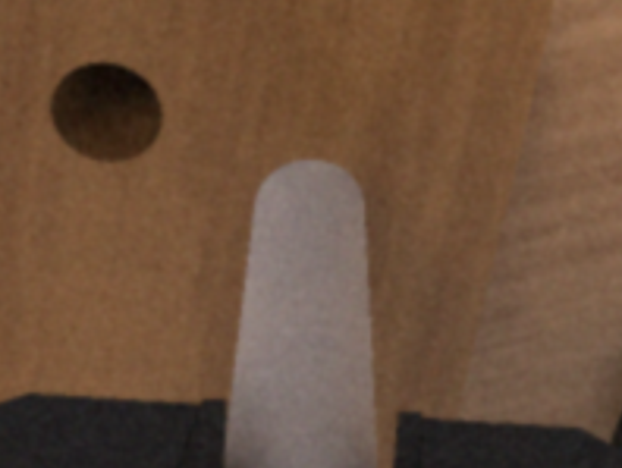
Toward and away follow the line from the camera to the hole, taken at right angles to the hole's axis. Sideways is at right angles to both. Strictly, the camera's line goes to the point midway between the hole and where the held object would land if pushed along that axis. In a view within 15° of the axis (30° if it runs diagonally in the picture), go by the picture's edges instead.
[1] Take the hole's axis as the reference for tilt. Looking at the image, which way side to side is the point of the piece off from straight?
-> Left

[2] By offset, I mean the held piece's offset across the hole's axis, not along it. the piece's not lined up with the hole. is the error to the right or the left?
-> to the right

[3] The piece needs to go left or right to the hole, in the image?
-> Left

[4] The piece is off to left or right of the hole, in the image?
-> Right
